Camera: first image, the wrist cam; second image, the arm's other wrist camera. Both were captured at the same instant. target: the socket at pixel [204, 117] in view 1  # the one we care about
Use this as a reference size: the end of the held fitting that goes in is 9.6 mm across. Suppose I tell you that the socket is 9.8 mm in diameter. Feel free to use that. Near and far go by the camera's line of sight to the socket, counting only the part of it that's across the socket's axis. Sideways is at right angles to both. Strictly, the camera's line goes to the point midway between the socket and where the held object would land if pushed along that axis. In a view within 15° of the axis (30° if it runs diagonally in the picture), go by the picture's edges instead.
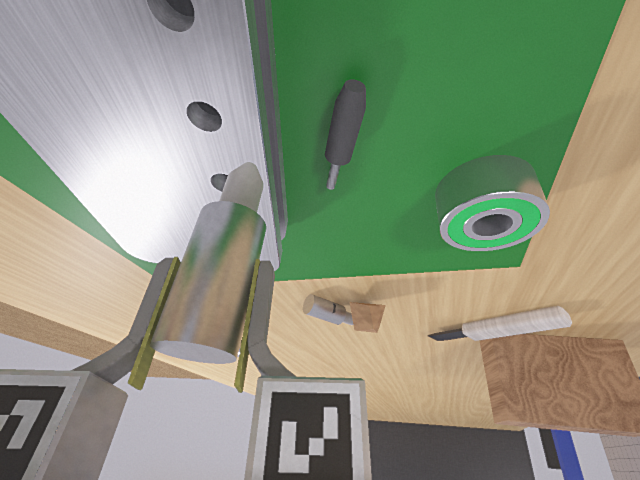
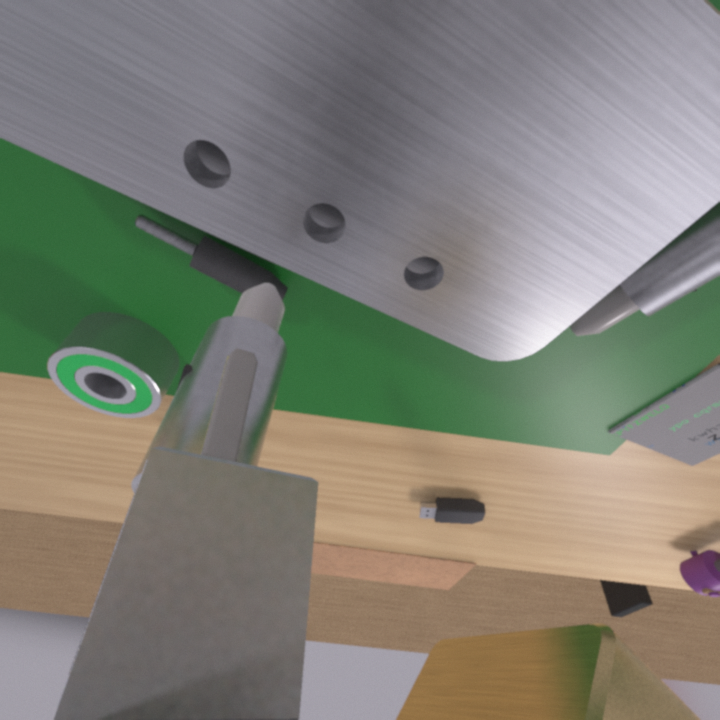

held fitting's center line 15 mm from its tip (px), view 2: (251, 334)
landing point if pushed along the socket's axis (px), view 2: (278, 261)
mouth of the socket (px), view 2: (324, 224)
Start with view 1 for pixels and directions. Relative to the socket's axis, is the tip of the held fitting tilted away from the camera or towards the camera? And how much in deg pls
0°
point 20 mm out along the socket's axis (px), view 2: (311, 273)
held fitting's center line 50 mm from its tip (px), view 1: (194, 352)
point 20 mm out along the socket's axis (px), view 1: (181, 167)
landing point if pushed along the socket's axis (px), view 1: (258, 138)
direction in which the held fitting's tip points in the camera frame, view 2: [0.07, -0.71, 0.70]
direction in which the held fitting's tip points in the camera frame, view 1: [0.09, -0.83, 0.55]
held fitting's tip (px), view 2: (268, 290)
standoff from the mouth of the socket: 12.0 mm
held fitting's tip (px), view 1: (250, 167)
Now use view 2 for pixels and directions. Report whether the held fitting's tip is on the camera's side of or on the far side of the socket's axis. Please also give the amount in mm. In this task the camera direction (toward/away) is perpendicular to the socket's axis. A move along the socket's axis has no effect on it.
far side, 14.0 mm
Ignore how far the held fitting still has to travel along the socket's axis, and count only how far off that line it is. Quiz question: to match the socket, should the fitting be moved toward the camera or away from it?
Toward it
